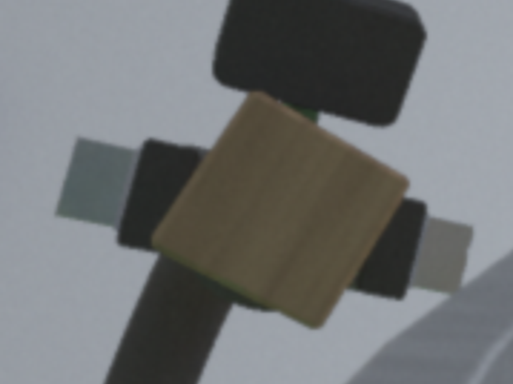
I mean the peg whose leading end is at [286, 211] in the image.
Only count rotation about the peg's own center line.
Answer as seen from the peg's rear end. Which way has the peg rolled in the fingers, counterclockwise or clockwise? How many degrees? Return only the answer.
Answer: Counterclockwise, 17.2°
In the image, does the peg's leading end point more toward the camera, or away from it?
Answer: Toward
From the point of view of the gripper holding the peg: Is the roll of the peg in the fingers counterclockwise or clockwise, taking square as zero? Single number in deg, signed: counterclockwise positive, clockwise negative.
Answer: +17.2
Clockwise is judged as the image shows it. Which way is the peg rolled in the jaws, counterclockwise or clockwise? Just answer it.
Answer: Clockwise
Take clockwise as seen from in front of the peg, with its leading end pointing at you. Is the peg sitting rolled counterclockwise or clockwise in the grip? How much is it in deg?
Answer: Clockwise, 17.2°
